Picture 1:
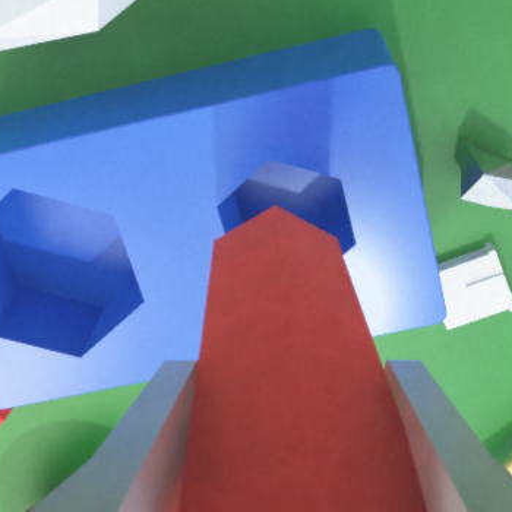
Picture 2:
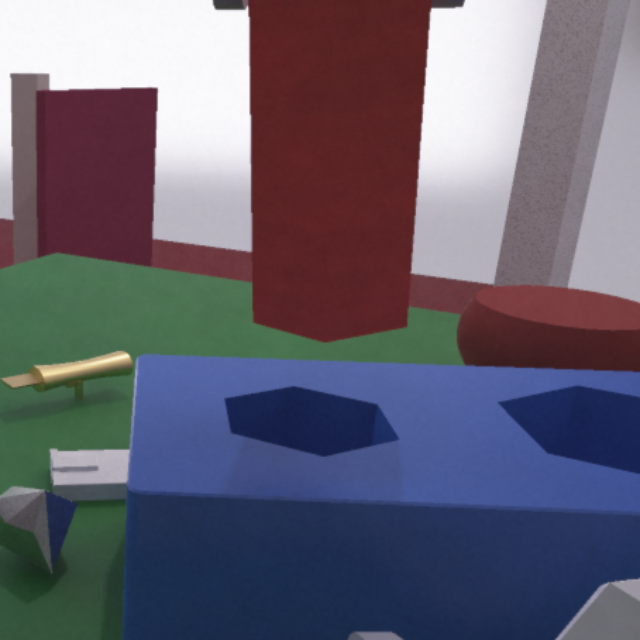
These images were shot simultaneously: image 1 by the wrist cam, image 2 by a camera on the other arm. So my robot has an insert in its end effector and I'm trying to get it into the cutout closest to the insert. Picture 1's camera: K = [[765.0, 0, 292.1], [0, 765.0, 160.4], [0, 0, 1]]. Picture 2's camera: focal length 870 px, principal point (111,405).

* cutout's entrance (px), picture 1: (287,225)
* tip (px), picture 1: (275,272)
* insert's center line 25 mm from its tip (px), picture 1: (280,322)
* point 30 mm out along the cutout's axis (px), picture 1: (283,289)
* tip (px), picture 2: (331,308)
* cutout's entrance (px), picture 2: (307,417)
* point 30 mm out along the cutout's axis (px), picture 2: (325,262)
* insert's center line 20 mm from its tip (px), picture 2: (334,200)
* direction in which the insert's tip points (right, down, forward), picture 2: [0.09, 0.88, 0.47]
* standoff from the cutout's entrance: 22 mm
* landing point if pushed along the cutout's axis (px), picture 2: (318,417)
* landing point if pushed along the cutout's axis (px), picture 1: (279,229)

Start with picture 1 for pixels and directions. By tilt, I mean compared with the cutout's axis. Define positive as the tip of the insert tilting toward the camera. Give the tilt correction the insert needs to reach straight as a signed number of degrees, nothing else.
8

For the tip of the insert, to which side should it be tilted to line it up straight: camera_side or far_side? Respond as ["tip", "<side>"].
["tip", "camera_side"]

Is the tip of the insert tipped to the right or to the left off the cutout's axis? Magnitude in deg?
left, 4°

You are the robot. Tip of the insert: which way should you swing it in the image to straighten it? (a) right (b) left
a

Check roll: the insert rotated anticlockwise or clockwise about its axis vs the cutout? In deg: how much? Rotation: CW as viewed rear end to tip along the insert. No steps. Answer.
clockwise, 14°

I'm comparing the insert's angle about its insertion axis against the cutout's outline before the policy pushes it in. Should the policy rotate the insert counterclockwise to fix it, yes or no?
Yes.

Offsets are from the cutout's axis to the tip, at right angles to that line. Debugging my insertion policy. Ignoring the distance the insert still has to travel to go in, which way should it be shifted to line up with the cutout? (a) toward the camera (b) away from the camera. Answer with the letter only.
a

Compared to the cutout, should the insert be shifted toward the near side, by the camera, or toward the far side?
Toward the near side, 1 mm.
